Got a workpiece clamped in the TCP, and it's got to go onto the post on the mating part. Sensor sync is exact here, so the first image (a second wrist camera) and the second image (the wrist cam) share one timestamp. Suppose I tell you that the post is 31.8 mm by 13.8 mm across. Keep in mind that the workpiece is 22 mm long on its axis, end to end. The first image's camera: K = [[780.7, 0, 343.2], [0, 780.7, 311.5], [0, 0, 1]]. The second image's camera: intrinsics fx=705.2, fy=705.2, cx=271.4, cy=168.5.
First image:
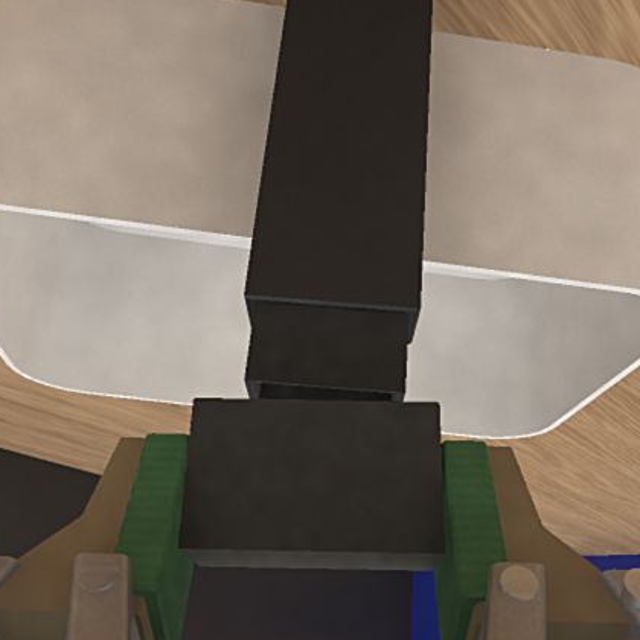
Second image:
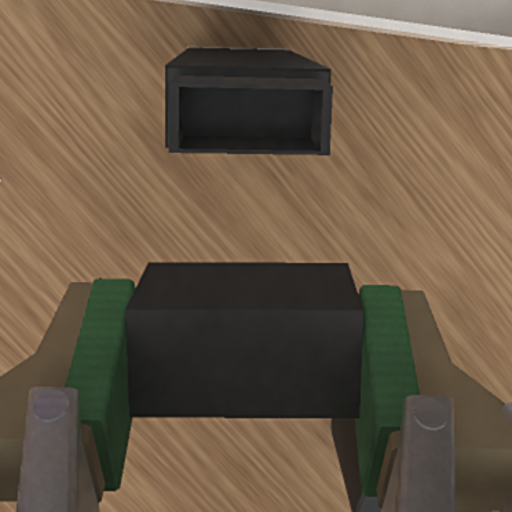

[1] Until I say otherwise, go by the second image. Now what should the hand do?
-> Tilt the workpiece's back end 3 deg to the right, pivoting on its leading end. Move the workpiece 1 mm to the right and 33 mm toward the top of the picture. Then guide it straight on.
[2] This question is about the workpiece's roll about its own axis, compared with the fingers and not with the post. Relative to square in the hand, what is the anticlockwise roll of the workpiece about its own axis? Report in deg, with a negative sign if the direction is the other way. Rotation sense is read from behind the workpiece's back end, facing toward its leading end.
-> 1
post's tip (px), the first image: (324, 397)
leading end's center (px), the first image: (318, 417)
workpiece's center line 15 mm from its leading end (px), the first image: (315, 514)
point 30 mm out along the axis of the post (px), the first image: (310, 549)
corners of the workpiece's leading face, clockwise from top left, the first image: (193, 396), (439, 401), (427, 436), (212, 432)
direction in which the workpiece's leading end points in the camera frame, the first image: [0.02, -0.90, 0.43]
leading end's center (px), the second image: (248, 308)
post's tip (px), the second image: (250, 119)
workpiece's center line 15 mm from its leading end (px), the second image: (245, 345)
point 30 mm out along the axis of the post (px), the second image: (257, 146)
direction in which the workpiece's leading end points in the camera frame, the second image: [-0.01, -0.21, 0.98]
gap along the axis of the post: 15 mm
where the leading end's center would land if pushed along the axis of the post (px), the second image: (246, 280)
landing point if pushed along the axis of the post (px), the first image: (326, 333)
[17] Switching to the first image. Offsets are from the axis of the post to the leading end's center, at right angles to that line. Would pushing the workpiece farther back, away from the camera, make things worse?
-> No
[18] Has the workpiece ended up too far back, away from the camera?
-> No
